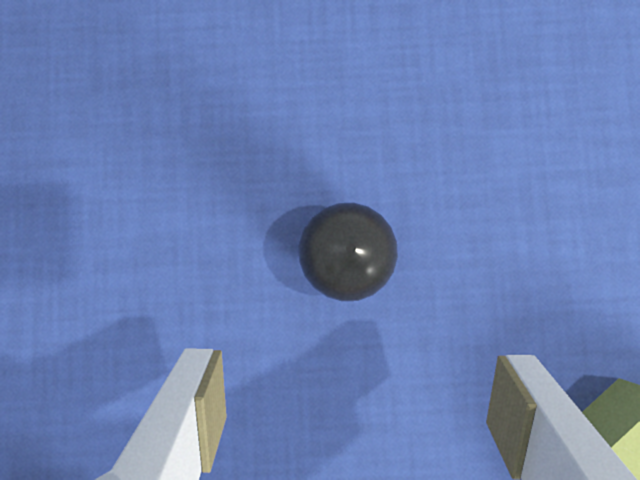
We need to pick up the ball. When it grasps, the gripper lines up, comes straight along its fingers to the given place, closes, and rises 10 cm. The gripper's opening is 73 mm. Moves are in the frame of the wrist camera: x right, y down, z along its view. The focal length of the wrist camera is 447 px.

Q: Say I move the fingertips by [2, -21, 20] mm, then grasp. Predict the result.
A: The fingers miss it, and close on air.
